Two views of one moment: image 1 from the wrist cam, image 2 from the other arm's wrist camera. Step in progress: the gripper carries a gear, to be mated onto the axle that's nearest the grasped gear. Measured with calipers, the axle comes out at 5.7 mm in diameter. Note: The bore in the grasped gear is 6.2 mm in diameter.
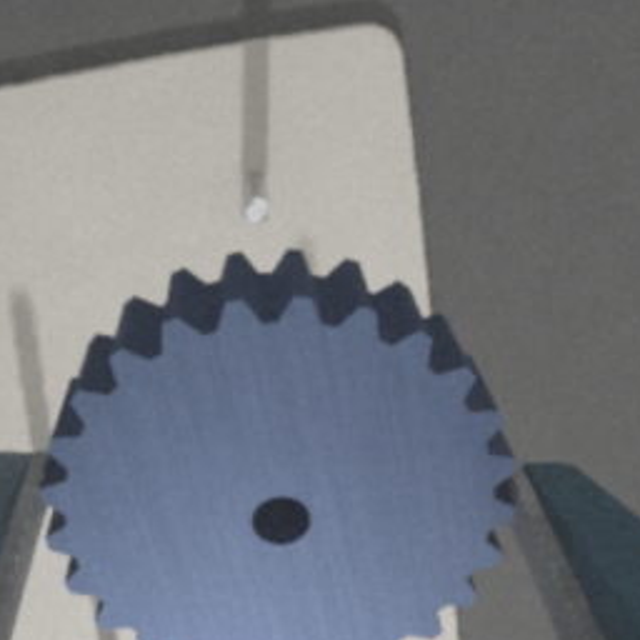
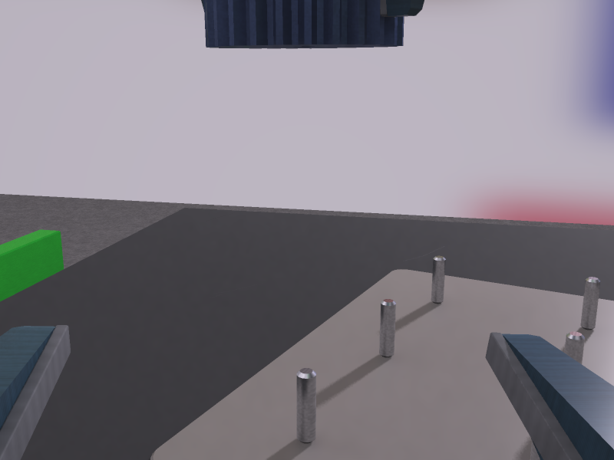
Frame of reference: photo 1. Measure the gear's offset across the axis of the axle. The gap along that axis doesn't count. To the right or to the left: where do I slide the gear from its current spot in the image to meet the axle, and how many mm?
To the left, 0.7 mm

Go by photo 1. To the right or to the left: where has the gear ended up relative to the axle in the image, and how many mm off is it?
To the right, 0.7 mm

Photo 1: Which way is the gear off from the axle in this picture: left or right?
right
